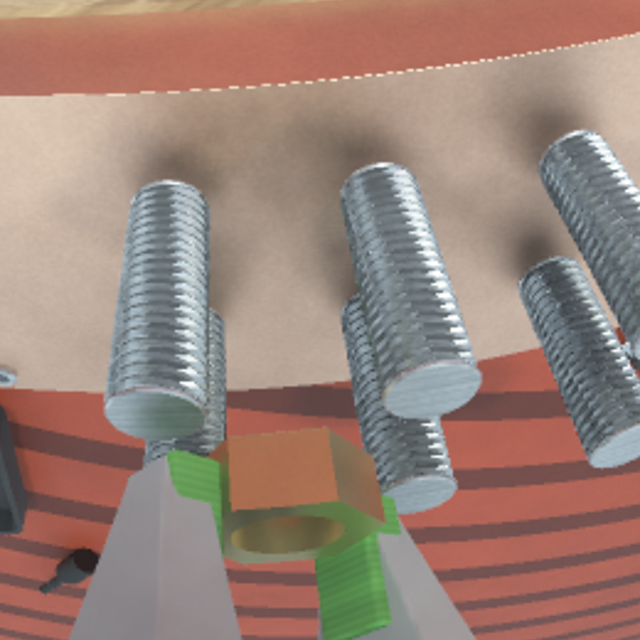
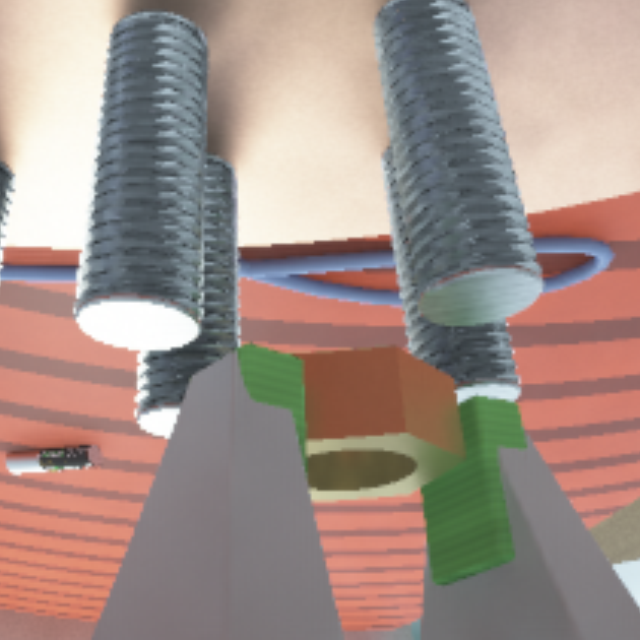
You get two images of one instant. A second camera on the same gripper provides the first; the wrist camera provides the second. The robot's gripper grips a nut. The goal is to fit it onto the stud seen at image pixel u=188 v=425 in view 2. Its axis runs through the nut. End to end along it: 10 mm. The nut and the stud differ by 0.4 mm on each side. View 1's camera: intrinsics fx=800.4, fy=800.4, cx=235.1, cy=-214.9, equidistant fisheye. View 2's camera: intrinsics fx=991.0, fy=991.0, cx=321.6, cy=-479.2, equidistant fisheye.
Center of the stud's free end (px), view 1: [432, 393]
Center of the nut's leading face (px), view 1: [280, 465]
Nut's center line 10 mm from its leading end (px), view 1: [287, 534]
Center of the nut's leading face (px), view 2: [342, 387]
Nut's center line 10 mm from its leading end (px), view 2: [348, 469]
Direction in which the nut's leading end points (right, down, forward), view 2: [-0.04, -0.25, 0.97]
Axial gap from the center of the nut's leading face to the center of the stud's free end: 0.7 mm
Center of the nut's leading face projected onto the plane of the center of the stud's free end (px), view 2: [342, 381]
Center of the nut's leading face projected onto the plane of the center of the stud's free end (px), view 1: [280, 460]
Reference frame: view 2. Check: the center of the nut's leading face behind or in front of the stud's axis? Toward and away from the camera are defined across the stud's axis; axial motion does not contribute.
In front
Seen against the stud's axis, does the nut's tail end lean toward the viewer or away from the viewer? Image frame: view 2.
Toward
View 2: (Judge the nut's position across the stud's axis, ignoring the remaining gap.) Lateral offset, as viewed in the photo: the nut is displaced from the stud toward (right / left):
Right
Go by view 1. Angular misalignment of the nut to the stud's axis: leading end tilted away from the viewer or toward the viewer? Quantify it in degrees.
Toward, 3 degrees
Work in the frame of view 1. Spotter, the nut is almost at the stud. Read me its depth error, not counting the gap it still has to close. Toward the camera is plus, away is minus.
-10.2 mm
